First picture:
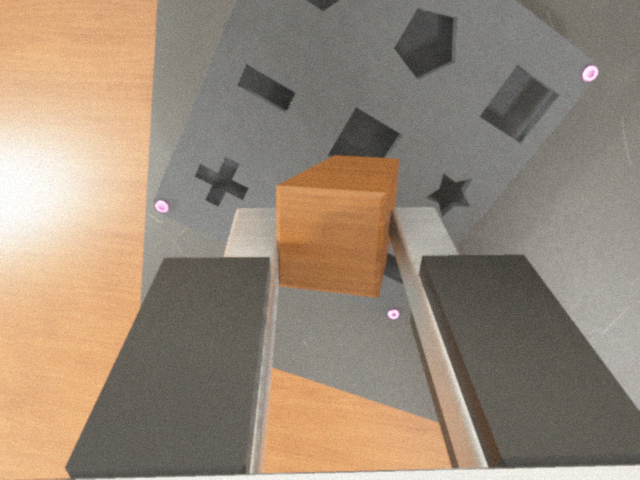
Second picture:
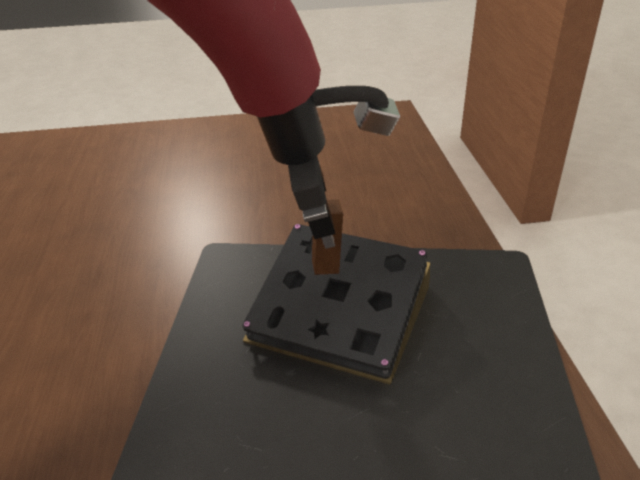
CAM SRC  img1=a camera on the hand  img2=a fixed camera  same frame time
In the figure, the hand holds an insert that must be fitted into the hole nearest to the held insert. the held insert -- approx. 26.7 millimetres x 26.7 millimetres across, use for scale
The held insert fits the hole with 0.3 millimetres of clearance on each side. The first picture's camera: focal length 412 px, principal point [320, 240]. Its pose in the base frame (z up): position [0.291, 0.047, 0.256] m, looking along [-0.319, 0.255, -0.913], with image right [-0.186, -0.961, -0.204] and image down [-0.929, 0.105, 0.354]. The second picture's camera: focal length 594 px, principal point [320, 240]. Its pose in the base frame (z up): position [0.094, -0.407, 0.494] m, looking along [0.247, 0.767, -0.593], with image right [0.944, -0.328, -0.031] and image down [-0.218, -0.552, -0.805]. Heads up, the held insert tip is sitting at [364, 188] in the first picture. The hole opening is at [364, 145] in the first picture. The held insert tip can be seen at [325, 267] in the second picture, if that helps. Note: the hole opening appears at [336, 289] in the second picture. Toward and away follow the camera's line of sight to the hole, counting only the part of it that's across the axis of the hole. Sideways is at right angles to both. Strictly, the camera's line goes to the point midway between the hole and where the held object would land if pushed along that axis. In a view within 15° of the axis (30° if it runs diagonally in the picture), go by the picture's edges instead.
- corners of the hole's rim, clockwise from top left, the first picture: [356, 107], [403, 135], [372, 180], [327, 155]
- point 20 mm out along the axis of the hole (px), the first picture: [369, 157]
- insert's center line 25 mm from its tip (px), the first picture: [356, 200]
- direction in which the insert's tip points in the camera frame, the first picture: [0.22, -0.29, 0.93]
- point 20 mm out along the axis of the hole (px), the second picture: [334, 279]
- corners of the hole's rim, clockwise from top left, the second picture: [329, 277], [351, 283], [343, 302], [320, 296]
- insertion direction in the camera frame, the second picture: [0.13, 0.64, 0.76]
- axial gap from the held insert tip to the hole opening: 39.3 mm
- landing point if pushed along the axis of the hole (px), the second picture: [329, 288]
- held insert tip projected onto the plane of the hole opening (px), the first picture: [355, 160]

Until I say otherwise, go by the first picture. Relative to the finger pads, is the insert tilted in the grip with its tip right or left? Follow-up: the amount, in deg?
right, 14 degrees

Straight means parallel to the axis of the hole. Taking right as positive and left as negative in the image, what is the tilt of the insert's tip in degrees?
8°

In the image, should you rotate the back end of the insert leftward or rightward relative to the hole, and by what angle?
Rightward, 8°

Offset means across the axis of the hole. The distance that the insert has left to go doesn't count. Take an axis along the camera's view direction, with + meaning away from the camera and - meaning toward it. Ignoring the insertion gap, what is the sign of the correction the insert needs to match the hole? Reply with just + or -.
-

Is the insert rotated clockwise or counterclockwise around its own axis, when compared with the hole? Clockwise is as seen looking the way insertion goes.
counterclockwise

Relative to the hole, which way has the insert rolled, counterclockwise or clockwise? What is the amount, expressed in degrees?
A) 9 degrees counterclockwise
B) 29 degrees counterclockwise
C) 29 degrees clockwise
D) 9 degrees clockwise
B

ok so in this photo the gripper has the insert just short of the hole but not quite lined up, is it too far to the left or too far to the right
too far to the left

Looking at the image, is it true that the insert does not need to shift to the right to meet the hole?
No

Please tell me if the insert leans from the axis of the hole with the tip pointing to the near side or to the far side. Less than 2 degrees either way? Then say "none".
far side

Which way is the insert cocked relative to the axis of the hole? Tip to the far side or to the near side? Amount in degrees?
far side, 16 degrees

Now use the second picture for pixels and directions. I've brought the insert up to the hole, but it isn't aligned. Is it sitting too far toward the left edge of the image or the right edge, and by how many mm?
The left edge, 7.5 mm

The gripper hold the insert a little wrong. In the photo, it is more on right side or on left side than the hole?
Left side
